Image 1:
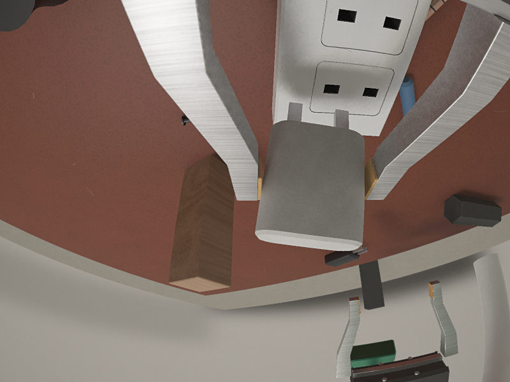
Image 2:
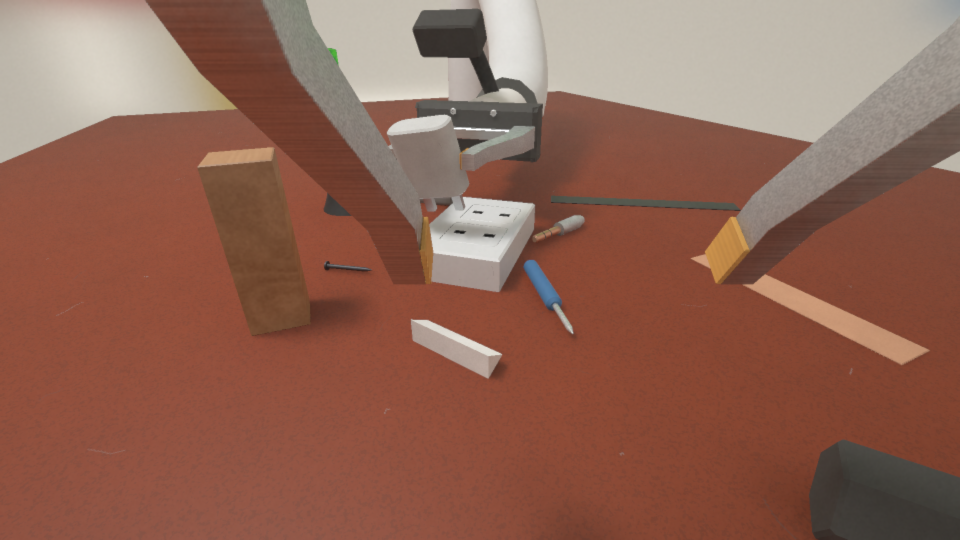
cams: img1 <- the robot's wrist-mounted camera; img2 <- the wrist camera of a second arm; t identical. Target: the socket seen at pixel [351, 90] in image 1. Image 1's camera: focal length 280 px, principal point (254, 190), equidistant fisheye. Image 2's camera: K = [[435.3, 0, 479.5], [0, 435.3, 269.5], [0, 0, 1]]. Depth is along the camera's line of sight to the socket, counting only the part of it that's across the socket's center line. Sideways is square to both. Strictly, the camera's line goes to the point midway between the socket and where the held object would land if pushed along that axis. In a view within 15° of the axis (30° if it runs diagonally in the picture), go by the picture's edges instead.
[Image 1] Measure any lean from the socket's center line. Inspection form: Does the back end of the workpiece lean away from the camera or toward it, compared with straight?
The back end leans 9° away from the camera.

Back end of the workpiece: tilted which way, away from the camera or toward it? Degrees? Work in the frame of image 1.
Away from the camera, 9°

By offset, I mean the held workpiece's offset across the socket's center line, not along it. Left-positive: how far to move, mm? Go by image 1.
-18.6 mm

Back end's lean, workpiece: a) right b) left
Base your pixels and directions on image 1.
b
